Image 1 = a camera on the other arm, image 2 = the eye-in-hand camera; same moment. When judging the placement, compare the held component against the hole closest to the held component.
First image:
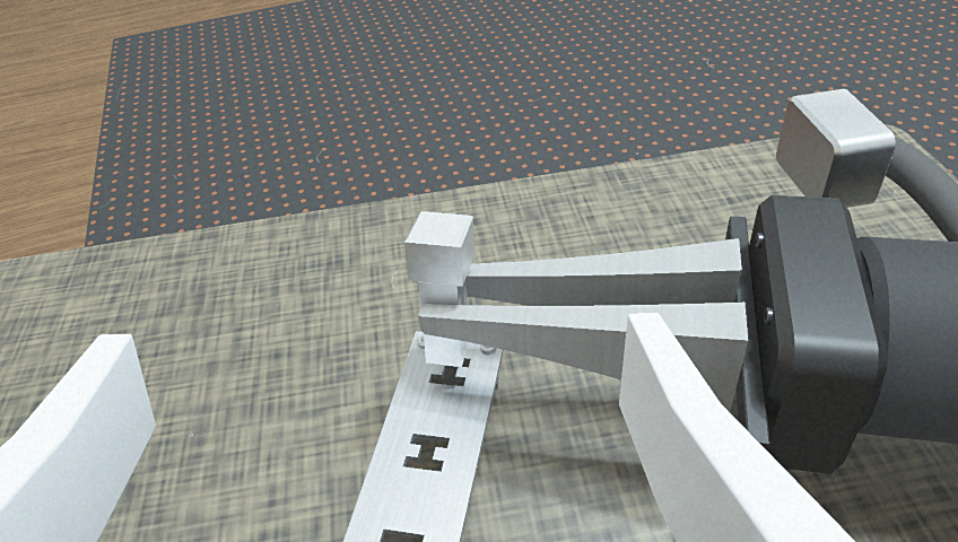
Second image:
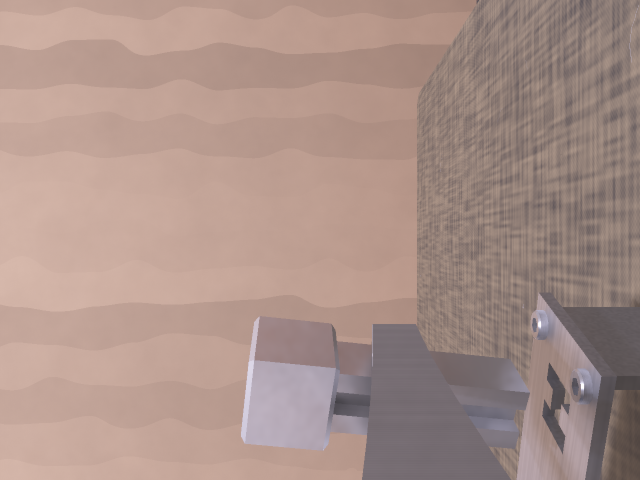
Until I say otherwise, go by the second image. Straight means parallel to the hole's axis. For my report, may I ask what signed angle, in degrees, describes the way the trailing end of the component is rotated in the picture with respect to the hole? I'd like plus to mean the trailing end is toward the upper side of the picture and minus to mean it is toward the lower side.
+5°
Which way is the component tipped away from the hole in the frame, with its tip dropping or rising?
dropping
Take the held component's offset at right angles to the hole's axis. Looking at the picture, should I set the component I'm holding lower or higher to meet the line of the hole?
lower
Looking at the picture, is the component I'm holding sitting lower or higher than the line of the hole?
higher
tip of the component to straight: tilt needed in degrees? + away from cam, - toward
-5°
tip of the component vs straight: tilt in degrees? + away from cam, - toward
+5°
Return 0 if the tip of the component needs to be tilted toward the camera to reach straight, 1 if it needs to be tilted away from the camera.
0
